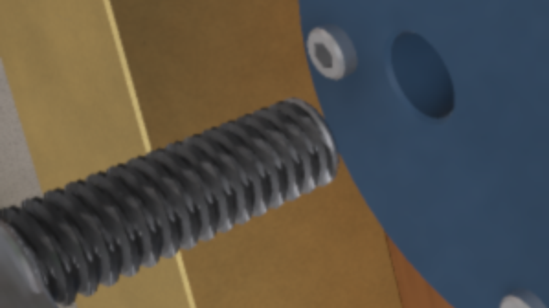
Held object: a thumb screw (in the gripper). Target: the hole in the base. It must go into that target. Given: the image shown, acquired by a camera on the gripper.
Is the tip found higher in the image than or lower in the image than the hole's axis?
Lower
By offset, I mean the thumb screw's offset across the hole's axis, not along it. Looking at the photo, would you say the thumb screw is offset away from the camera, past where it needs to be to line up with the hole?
No
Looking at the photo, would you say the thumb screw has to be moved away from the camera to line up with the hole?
Yes
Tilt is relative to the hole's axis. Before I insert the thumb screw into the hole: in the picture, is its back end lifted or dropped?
Lifted
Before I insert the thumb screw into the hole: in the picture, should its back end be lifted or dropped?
Dropped
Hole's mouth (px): (418, 77)
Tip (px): (310, 139)
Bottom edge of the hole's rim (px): (440, 119)
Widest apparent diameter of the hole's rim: 95 px
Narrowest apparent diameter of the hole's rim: 52 px
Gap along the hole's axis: 14.2 mm
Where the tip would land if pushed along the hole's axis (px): (431, 84)
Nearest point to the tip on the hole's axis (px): (297, 131)
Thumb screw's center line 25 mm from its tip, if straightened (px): (19, 273)
